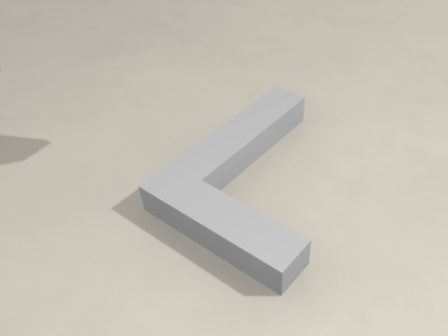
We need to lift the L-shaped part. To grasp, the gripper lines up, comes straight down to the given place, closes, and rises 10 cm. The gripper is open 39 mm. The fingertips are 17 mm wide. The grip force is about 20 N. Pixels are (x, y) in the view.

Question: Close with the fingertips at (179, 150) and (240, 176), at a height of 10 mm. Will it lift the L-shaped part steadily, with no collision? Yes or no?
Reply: Yes
